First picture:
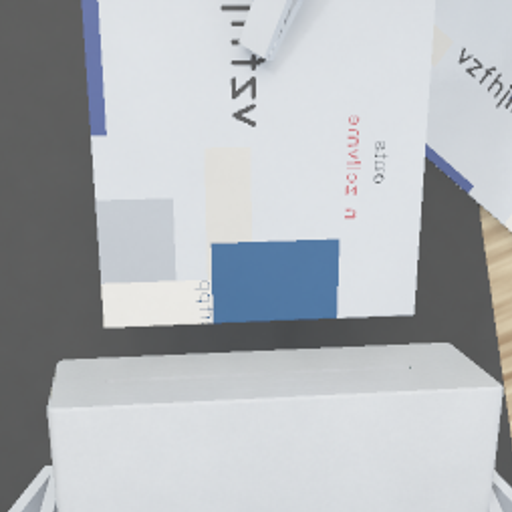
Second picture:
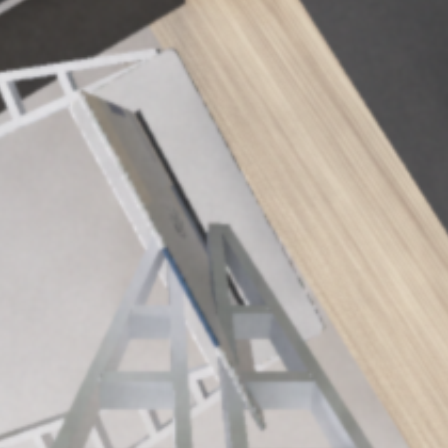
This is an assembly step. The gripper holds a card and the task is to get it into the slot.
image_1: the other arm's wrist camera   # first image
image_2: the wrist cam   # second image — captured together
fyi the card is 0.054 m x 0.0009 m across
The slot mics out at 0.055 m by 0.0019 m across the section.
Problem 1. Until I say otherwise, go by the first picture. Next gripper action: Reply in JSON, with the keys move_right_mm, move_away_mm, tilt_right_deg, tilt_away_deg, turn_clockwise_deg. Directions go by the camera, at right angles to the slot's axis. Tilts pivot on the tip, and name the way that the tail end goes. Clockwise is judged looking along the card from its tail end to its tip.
{"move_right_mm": -0.1, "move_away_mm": 0.4, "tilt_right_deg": 0, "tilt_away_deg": 0, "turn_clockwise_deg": 0}
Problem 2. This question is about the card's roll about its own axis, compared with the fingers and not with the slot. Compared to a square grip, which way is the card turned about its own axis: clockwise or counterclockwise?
Counterclockwise
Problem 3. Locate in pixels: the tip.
[260, 321]
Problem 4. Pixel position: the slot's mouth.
[260, 373]
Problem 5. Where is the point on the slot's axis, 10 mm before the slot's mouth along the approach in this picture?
[260, 318]
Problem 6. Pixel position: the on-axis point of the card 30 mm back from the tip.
[261, 136]
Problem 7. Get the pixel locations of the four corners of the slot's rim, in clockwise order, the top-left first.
[107, 379], [407, 365], [410, 368], [107, 382]
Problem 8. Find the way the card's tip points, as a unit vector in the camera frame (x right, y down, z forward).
[0.02, 0.92, 0.40]
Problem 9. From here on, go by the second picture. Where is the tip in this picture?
[188, 217]
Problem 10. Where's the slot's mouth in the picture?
[191, 213]
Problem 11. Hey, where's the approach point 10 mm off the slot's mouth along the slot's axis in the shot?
[190, 216]
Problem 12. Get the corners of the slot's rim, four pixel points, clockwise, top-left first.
[133, 114], [140, 110], [249, 311], [242, 315]
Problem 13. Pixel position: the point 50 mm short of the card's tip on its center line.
[181, 238]
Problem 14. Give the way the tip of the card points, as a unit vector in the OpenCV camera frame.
[0.07, -0.09, 0.99]
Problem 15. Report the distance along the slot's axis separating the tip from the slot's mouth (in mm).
9.7 mm
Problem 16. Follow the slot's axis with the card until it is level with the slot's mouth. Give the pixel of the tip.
[190, 214]
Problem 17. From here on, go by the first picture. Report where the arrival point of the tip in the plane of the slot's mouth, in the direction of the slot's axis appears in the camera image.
[260, 374]
